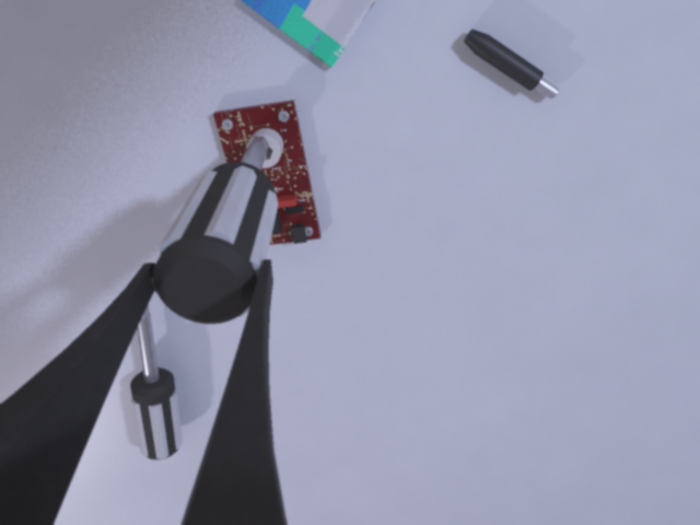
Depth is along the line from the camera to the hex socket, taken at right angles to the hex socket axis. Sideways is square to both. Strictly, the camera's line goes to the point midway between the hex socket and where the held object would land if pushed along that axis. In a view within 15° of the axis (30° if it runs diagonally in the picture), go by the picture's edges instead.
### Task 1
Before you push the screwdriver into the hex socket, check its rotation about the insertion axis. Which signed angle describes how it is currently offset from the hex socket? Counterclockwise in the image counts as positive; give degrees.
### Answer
-7.8°
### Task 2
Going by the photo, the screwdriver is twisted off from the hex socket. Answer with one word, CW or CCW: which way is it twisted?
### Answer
CW
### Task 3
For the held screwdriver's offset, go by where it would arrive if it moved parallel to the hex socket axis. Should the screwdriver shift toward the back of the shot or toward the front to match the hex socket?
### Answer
Toward the back
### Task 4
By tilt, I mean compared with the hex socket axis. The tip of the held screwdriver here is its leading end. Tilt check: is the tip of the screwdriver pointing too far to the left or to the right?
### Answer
left
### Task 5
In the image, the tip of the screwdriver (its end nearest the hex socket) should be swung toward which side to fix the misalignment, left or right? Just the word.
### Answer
right
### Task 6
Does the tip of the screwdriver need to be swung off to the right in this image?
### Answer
Yes.
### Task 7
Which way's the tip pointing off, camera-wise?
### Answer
Away from the camera.
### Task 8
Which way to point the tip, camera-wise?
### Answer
Toward the camera.
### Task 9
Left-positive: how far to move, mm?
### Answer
-2.9 mm
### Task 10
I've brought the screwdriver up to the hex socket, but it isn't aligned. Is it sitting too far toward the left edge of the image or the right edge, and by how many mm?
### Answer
The left edge, 2.9 mm
